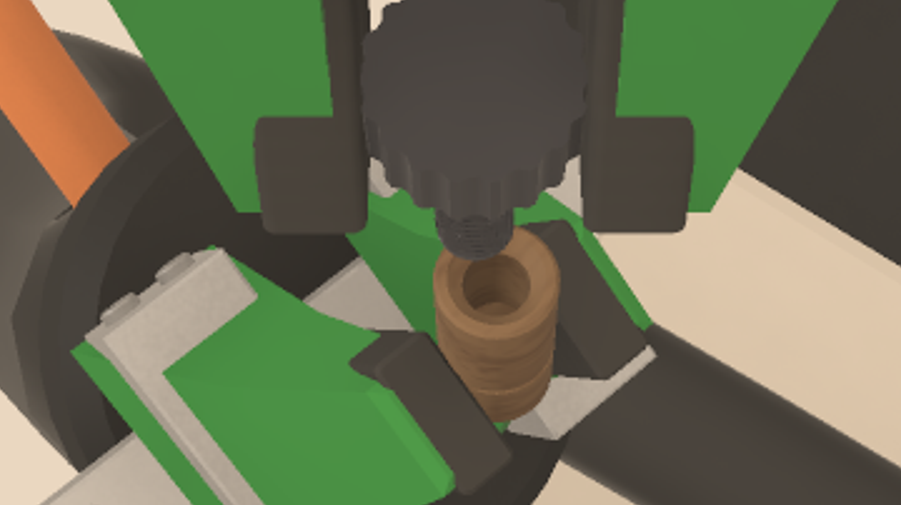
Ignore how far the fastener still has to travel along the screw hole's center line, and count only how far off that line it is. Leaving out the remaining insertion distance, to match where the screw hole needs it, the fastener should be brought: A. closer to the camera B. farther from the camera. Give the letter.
B
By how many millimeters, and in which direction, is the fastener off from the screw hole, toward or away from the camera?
7.4 mm toward the camera
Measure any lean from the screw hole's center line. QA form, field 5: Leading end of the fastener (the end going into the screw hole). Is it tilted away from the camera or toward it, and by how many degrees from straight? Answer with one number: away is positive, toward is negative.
3°
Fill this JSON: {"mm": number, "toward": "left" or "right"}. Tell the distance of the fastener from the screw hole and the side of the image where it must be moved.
{"mm": 1.8, "toward": "right"}
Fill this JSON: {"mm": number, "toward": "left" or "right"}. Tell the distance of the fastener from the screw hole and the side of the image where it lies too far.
{"mm": 1.8, "toward": "left"}
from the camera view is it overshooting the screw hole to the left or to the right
to the left
